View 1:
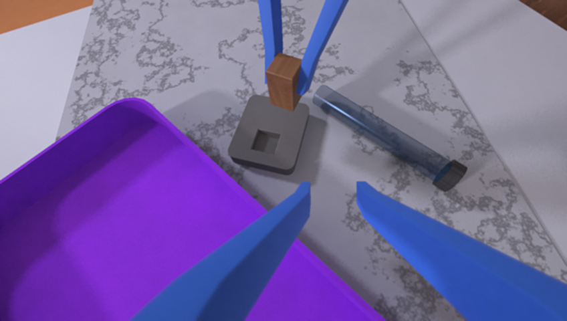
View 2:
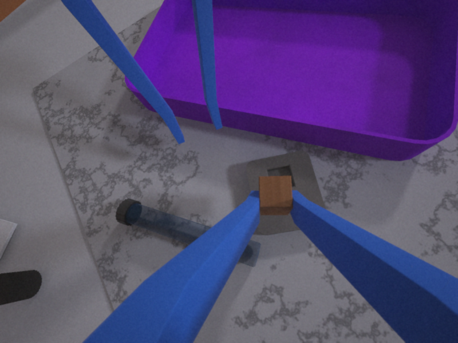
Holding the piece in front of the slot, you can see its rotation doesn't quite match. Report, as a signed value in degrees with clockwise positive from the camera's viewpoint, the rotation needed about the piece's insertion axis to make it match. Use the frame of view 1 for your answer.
-10.3 degrees

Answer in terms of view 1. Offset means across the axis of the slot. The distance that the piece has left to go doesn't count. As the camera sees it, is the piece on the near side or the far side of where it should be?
the far side

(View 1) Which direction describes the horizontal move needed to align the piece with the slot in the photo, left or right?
Left

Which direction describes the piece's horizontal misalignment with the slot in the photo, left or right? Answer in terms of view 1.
Right
